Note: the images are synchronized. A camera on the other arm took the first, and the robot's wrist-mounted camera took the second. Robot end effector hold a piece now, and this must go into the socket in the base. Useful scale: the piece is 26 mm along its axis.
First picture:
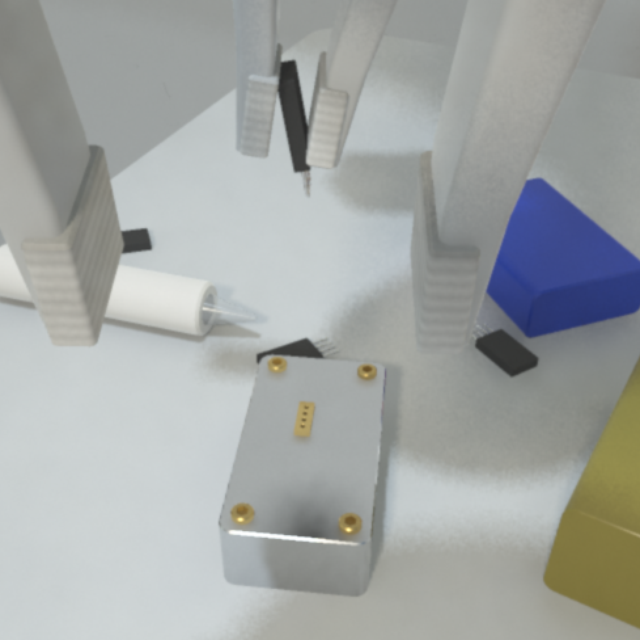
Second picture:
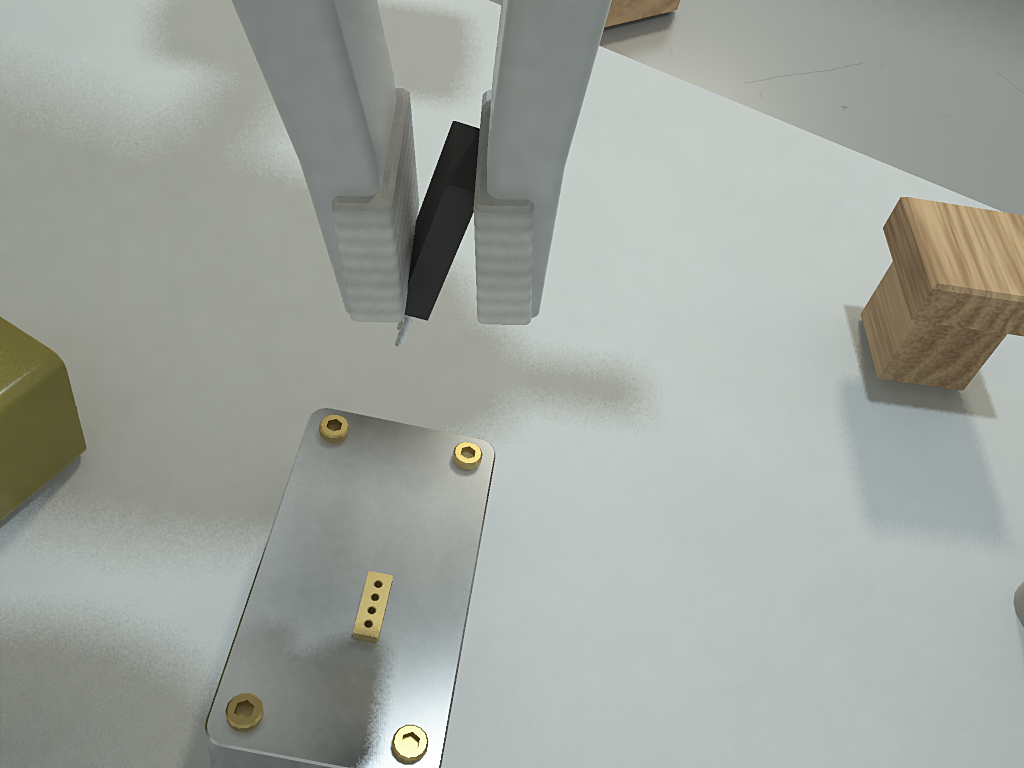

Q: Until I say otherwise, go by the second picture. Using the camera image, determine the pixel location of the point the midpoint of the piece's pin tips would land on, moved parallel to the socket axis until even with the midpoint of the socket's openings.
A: (369, 595)
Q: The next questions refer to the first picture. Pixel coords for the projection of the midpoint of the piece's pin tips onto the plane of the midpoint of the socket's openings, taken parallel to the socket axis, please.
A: (307, 419)
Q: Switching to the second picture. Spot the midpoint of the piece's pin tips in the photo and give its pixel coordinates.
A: (401, 320)
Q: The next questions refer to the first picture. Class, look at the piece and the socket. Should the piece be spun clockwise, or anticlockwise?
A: clockwise
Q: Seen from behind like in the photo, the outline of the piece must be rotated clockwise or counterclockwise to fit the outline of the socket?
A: clockwise
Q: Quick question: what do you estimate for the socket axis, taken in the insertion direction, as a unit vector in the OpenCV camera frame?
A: [-0.01, 0.75, 0.67]
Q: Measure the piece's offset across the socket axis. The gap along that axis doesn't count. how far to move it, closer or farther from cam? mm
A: farther, 1.4 mm
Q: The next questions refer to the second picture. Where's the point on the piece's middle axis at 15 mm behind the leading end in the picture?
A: (436, 232)
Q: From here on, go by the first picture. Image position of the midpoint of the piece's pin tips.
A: (308, 188)
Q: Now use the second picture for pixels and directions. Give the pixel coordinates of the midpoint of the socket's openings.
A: (373, 603)
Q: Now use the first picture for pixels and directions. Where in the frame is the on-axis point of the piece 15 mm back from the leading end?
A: (295, 122)
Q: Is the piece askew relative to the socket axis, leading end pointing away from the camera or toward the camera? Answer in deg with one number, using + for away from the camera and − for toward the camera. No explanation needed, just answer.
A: -0.6
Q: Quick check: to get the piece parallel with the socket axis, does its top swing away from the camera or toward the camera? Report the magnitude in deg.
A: 0.6° toward
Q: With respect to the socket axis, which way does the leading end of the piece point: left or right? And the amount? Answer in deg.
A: 10.1° right
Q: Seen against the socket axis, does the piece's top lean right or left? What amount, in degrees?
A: 10.1° left
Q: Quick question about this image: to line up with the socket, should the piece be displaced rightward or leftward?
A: It should be displaced leftward.
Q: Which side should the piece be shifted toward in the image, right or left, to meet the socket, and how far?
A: Left, 0.8 mm
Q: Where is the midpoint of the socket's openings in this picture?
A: (304, 416)
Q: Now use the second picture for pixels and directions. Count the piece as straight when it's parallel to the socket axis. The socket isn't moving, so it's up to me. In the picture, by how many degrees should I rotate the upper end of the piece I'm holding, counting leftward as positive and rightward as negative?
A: 10.1°
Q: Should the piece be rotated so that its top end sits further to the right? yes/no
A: no
